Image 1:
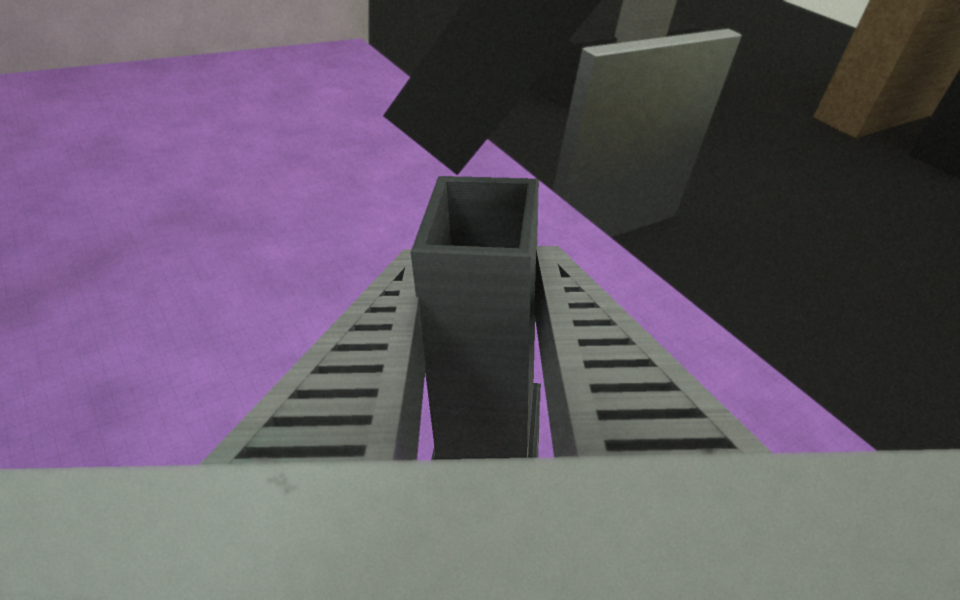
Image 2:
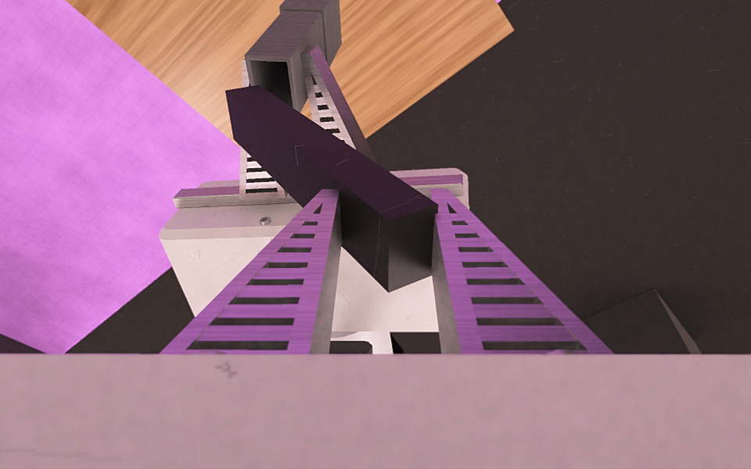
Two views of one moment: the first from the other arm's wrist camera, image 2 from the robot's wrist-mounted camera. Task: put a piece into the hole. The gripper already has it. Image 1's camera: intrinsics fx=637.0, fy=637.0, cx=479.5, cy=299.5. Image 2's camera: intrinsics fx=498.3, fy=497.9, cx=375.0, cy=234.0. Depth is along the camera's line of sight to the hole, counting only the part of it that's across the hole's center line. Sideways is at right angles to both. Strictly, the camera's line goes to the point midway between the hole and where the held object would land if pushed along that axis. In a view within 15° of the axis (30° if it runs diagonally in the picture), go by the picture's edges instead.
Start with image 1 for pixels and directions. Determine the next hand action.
Swing the piece's tail end 40° to the left, pivoting on its leading end. Twist it 2° anticlockwise, as seen from its tail end. Shift the piece 6.0 mm to the right and 1.9 mm further from the camera. Then slide it straight in.

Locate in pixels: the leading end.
(432, 128)

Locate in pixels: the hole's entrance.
(479, 210)

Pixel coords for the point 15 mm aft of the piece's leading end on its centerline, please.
(502, 36)

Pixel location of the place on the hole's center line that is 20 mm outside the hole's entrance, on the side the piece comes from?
(474, 79)

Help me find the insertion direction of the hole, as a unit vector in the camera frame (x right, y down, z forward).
[0.03, 0.78, 0.62]

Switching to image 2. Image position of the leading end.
(245, 112)

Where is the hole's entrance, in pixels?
(272, 87)

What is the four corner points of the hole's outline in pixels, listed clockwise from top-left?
(249, 60), (286, 62), (293, 112), (258, 110)

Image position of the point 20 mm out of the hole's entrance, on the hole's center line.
(254, 113)

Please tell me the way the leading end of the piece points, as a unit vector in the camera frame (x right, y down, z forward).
[-0.52, -0.45, 0.73]

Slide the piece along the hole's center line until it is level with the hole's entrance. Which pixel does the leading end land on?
(258, 94)

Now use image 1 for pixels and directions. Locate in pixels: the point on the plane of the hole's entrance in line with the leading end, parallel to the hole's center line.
(440, 219)

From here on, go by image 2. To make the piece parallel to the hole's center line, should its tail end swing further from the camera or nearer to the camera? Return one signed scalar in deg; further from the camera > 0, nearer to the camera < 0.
33

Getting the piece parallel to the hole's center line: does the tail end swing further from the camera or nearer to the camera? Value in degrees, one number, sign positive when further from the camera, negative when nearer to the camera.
33
